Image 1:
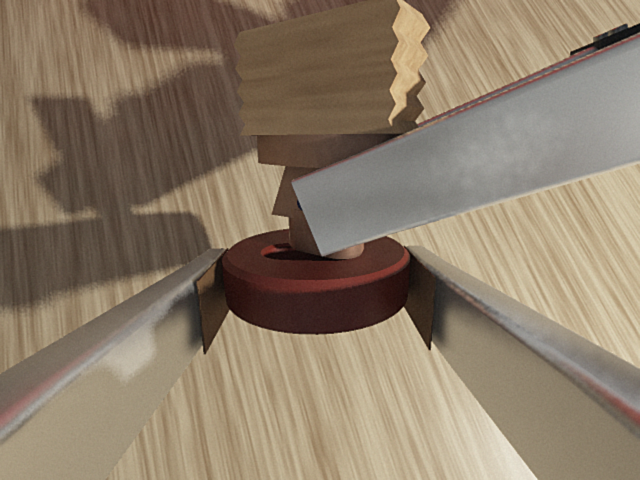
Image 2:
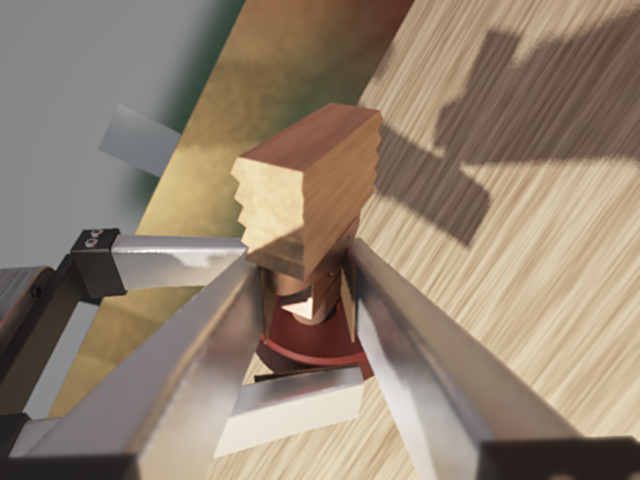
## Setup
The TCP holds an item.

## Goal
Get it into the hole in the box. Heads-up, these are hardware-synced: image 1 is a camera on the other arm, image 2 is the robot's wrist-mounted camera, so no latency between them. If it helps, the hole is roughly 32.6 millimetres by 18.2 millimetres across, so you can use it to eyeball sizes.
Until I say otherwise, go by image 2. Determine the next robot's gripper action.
Twist the item 29° counterclockwise, as seen from its rear end. Shift the item 1.9 mm left and 5.3 mm away from the camera. Then guide it straight in.

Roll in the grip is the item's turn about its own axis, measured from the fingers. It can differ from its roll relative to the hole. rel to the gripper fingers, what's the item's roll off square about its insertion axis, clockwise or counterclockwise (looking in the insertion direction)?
clockwise

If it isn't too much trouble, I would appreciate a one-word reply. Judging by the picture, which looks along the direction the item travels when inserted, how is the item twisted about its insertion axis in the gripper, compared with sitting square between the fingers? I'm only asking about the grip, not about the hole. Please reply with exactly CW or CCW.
CW
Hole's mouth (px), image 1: (309, 251)
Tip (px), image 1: (325, 249)
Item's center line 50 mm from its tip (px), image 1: (324, 98)
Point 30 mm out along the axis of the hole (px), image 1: (307, 164)
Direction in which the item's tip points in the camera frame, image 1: [0.01, 0.96, 0.28]
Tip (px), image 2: (318, 300)
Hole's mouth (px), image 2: (314, 291)
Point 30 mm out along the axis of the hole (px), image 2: (313, 233)
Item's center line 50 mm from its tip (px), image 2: (319, 193)
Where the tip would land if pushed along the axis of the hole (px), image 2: (318, 300)
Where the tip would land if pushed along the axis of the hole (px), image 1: (325, 249)

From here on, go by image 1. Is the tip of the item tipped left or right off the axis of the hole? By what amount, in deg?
0°
